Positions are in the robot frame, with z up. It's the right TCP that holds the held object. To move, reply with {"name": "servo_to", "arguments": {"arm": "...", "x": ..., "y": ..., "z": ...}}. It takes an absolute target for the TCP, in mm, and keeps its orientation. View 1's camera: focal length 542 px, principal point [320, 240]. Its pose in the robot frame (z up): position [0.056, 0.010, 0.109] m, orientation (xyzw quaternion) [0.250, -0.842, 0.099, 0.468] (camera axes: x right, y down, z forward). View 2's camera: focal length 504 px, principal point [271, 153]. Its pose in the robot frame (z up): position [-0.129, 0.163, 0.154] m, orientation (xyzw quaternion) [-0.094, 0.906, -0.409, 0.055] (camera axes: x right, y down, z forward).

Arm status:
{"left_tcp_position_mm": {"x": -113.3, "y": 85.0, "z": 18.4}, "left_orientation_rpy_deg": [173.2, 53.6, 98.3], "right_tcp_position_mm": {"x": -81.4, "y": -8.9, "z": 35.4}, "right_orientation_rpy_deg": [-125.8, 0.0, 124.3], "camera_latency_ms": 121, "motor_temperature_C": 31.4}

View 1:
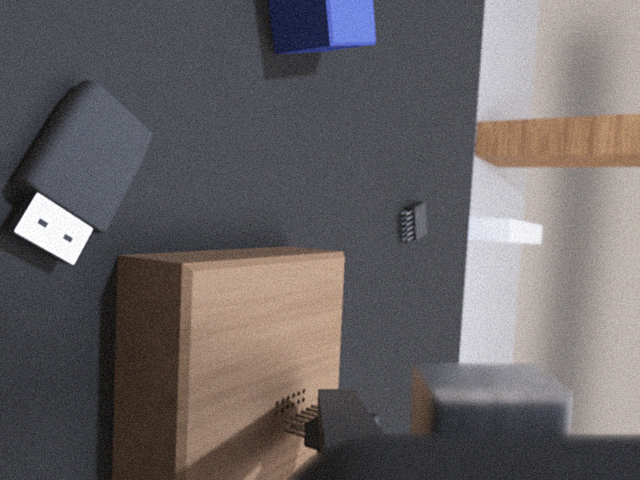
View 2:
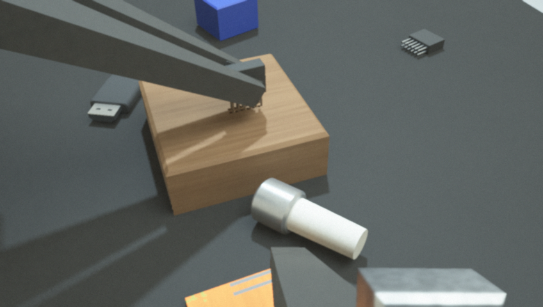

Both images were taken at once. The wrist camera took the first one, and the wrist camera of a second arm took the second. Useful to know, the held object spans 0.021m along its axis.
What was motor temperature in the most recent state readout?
31.4 C
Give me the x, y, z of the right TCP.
{"x": -81.4, "y": -8.9, "z": 35.4}
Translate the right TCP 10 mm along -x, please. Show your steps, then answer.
Now at {"x": -81.4, "y": -8.9, "z": 35.4}
Move by {"x": -10.0, "y": 0.0, "z": 0.0}
x: -81.4 - 10.0 = -91.4
y: -8.9 + 0.0 = -8.9
z: 35.4 + 0.0 = 35.4
Answer: {"name": "servo_to", "arguments": {"arm": "right", "x": -91.4, "y": -8.9, "z": 35.4}}
